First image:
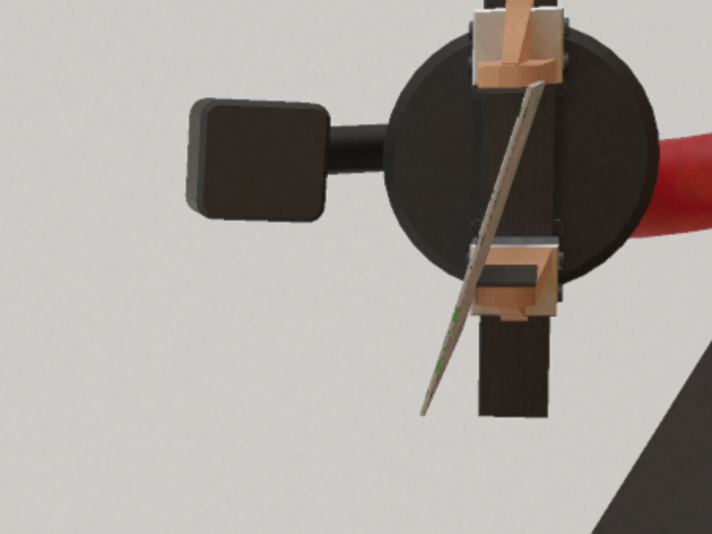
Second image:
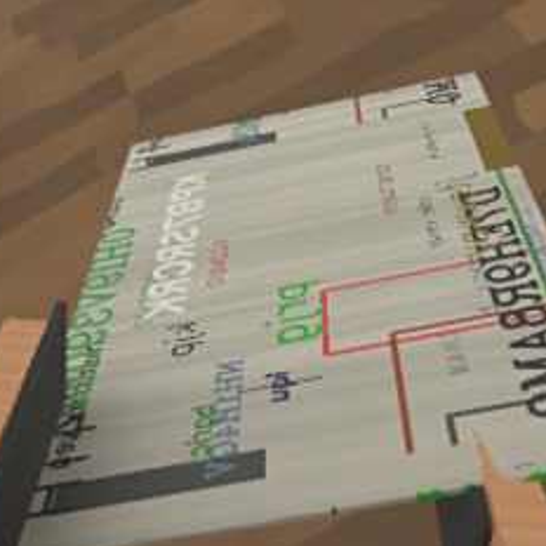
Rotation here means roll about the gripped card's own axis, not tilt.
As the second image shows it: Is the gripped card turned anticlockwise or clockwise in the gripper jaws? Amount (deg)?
17.3 degrees anticlockwise
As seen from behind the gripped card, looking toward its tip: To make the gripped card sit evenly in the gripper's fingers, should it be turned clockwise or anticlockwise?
Clockwise
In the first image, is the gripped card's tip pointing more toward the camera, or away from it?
Toward
